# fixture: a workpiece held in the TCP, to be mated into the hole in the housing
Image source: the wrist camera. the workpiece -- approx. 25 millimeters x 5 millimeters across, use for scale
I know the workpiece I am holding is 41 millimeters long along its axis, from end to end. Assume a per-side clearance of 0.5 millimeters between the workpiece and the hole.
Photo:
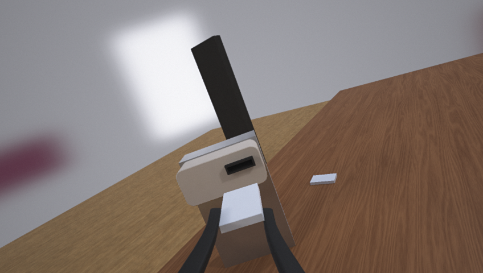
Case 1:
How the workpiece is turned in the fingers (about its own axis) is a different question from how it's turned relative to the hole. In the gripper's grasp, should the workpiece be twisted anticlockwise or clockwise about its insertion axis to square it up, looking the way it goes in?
Clockwise
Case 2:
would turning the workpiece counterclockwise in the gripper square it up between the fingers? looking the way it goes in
no
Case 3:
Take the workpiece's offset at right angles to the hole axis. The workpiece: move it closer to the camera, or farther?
Farther
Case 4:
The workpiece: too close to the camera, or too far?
Too close
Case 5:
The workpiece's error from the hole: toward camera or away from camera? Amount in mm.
Toward camera, 6 mm.
